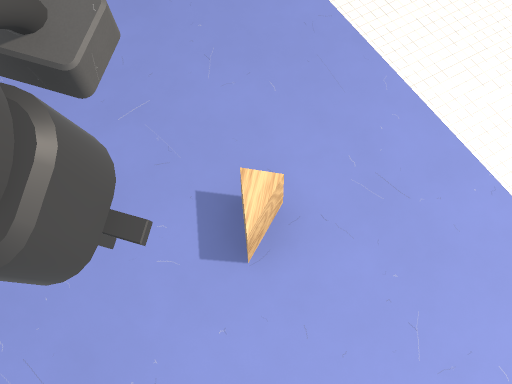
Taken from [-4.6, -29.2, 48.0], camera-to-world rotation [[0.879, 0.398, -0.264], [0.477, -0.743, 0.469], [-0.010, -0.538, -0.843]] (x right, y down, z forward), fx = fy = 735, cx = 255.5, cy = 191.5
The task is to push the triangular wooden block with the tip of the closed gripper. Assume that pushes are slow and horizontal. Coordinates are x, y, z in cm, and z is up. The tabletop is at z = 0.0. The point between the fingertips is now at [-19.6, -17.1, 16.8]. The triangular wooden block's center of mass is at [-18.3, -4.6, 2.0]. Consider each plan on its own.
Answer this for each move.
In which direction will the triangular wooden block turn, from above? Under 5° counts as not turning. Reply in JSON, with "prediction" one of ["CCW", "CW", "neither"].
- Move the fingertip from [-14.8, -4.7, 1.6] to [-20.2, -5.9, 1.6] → {"prediction": "CW"}
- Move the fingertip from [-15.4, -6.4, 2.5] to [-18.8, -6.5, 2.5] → {"prediction": "CW"}
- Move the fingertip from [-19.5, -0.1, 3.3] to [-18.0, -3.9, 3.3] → {"prediction": "CW"}
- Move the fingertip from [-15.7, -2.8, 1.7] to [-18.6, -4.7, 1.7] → {"prediction": "CCW"}
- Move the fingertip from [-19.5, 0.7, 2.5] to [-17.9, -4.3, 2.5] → {"prediction": "CW"}
